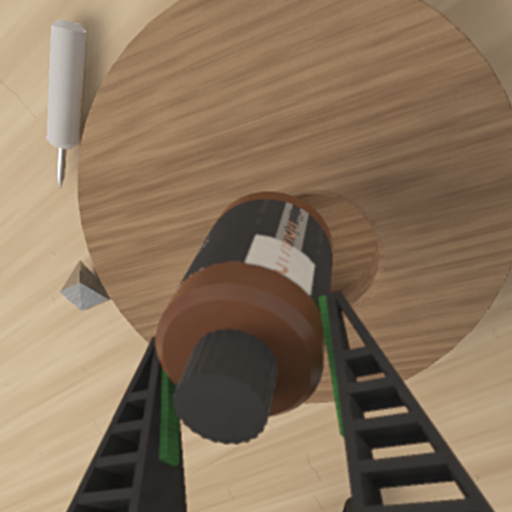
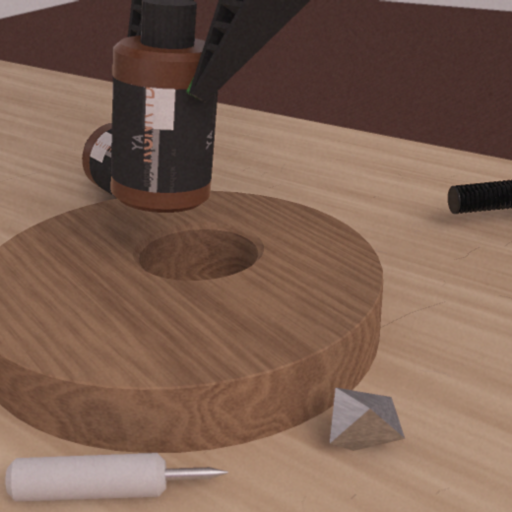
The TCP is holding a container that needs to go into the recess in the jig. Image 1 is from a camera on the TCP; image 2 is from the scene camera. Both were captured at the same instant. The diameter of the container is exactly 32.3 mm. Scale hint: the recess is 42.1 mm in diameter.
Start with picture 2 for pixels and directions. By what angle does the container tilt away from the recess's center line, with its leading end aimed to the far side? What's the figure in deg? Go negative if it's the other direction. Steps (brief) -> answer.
If it were straight, the container would be seen about 68° from end-on
It's seen about 70° from end-on
Its back end leans 70 - 68 = 2° to the far side, so its leading end points to the near side
=> -2

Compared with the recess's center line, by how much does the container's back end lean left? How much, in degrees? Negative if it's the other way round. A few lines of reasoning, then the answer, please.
Leading end at (160, 196)
50 mm back along its center line: (167, 38)
If it were straight, that would be at (147, 39)
The difference has a component of 19.8 px right
At about 3.37 px/mm, that's 19.8 / 3.37 = 5.9 mm
Its back end leans asin(5.9 / 50) = 7° that way, so its leading end points left
=> -7

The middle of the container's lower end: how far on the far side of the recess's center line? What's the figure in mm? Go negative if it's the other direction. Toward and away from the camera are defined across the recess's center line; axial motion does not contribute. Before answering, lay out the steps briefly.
Picture 2: leading end at (160, 196), recess at (198, 249)
Picture 1: leading end at (271, 246), recess at (310, 260)
Let g be the gap along the axis, d the offset away from picture 2's camera, and s the offset to the right in picture 2
s ≈ -11.5 mm
In picture 2 it looks 17.9 mm out along the axis: 0.9 g + 0.44 d + 0.01 s = 17.9
In picture 1 it looks -10.7 mm across the axis (right is positive): 1.0 d - 0.04 s = -10.7
Solving: g = 25.5 mm, d = -11.2 mm
=> -11.2
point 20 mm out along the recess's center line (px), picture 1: (304, 286)
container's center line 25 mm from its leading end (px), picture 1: (255, 296)
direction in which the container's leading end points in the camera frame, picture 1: [0.24, -0.51, 0.82]
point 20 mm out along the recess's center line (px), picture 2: (195, 196)
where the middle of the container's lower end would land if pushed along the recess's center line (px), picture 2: (165, 266)
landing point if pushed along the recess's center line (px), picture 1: (283, 218)
